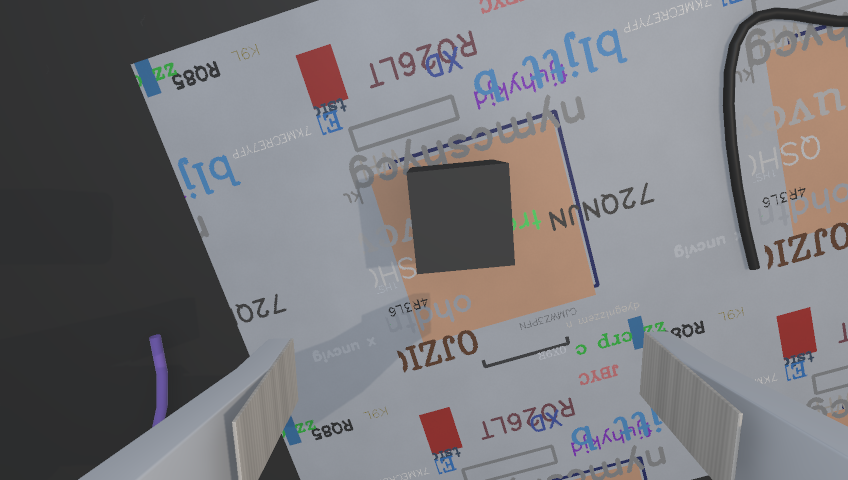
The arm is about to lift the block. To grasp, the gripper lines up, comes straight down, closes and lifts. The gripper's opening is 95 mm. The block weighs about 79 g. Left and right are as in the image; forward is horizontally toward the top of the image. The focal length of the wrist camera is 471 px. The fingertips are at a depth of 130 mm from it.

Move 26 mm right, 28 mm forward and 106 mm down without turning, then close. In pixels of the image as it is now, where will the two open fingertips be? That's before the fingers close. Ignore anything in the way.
(406, 214) and (603, 209)

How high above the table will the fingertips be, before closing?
17 mm

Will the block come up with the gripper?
Yes

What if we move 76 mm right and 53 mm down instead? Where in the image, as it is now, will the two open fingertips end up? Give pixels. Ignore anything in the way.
(530, 305) and (778, 301)

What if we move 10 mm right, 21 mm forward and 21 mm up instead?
(309, 324) and (738, 316)

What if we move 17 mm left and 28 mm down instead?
(266, 330) and (551, 325)

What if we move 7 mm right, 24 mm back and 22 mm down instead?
(339, 404) and (626, 400)
